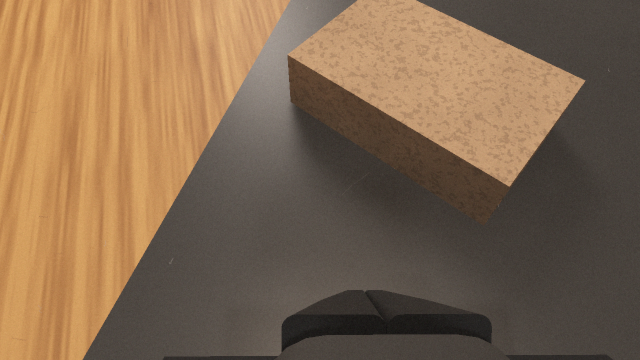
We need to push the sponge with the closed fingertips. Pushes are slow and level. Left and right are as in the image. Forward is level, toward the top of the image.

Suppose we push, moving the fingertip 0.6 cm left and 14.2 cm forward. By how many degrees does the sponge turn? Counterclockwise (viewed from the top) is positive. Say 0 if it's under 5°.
-33

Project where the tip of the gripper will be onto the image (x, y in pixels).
[337, 35]

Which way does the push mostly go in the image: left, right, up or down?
up

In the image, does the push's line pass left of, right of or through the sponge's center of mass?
Left of it
